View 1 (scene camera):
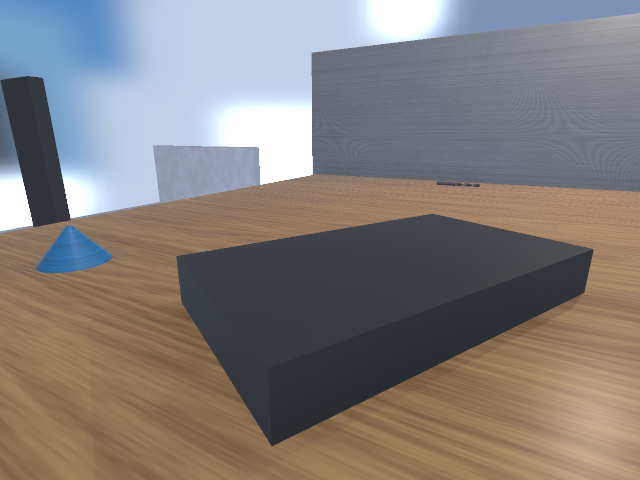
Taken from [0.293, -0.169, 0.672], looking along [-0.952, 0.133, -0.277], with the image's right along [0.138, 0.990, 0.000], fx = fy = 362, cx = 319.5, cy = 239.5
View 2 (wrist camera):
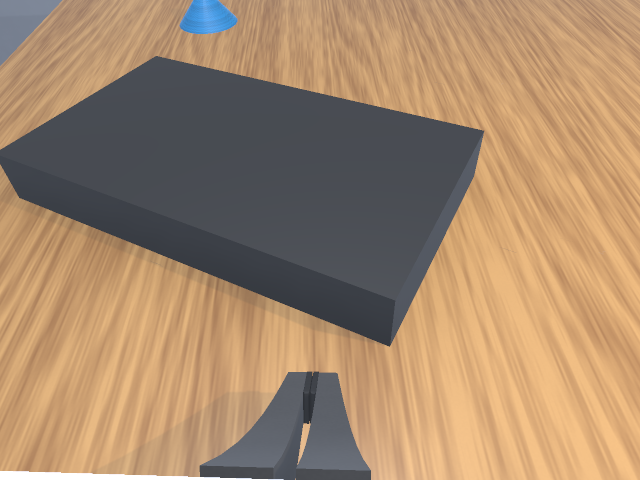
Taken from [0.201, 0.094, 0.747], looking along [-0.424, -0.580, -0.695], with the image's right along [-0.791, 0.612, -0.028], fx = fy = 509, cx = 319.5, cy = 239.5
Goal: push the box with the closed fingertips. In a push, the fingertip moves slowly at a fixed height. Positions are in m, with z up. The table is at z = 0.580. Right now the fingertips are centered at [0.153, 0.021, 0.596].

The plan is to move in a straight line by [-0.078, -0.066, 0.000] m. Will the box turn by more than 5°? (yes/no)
yes

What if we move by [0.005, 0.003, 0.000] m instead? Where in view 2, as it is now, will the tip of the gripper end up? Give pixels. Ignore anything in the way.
[306, 400]

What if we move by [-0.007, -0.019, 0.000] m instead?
[295, 336]

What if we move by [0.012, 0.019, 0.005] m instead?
[319, 445]

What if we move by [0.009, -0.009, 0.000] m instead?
[275, 382]
